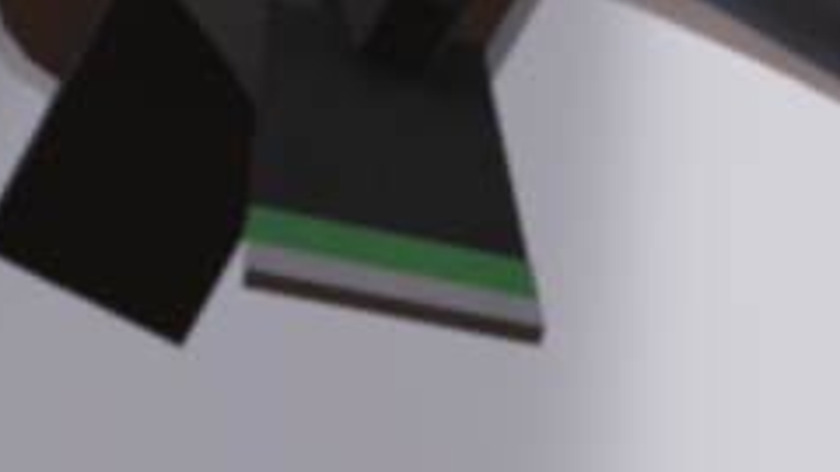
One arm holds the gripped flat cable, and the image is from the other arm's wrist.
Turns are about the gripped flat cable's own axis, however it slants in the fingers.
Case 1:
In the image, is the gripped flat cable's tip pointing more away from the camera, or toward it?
Toward
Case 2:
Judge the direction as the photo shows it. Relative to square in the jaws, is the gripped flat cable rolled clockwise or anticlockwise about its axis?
Anticlockwise
